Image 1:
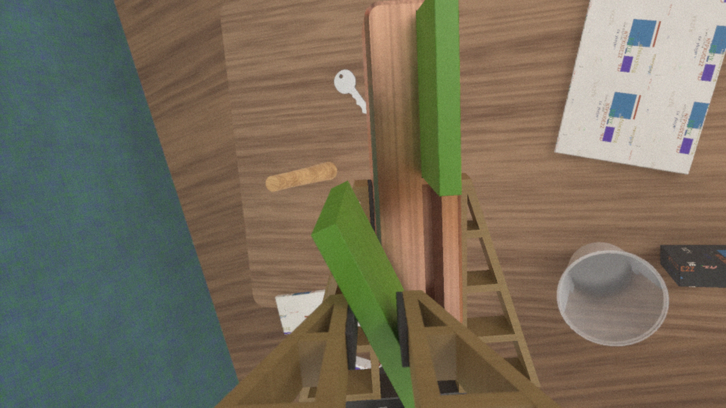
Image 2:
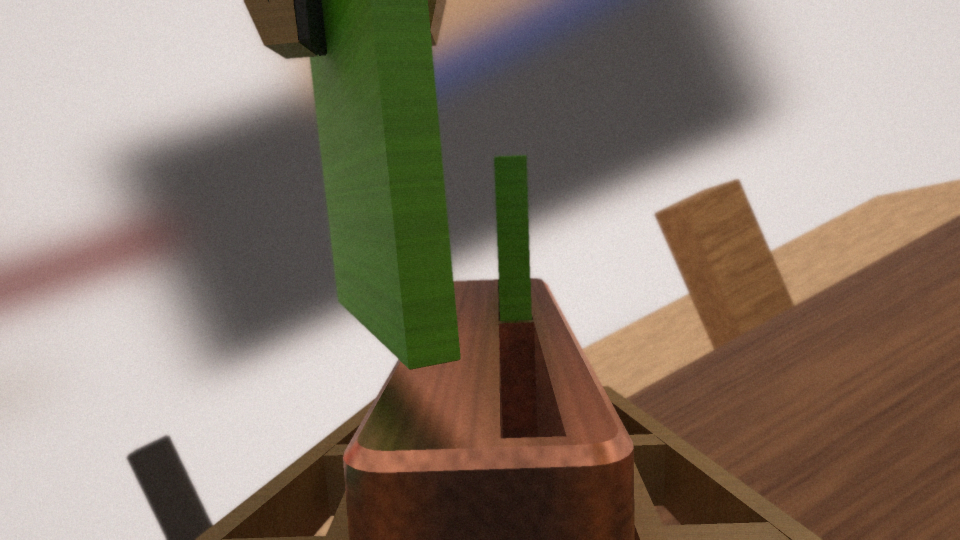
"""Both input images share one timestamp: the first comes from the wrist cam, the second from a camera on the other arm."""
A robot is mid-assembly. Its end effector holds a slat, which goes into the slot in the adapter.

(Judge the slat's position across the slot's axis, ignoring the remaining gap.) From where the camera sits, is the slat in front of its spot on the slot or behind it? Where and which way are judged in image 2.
behind
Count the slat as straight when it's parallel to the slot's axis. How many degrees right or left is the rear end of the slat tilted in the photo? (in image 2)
3° left.
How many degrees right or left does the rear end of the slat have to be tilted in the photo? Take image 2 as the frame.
3° right.
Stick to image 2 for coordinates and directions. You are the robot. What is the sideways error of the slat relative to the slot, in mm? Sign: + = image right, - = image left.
-21.2 mm
